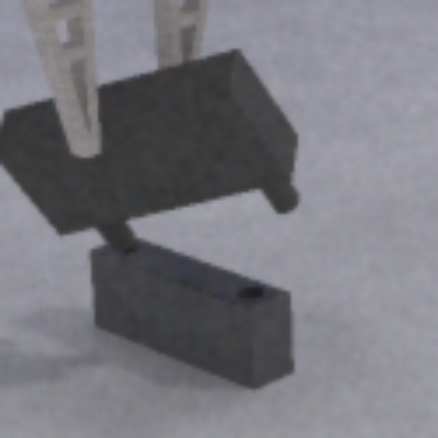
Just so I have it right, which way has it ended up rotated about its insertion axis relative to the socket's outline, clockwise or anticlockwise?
Anticlockwise
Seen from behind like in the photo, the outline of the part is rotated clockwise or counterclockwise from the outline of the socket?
counterclockwise
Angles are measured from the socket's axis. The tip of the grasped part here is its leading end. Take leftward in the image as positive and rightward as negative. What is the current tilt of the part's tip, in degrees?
-25°
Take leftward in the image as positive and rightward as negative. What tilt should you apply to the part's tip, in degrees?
25°
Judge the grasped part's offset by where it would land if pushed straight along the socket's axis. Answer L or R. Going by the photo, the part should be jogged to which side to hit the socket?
L
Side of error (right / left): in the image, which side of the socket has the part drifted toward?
Right
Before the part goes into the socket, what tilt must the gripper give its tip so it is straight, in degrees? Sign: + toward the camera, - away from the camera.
+24°
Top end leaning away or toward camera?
toward
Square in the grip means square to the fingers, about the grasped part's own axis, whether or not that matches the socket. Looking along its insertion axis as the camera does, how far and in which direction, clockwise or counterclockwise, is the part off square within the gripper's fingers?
It's 31° counterclockwise off square in the fingers.
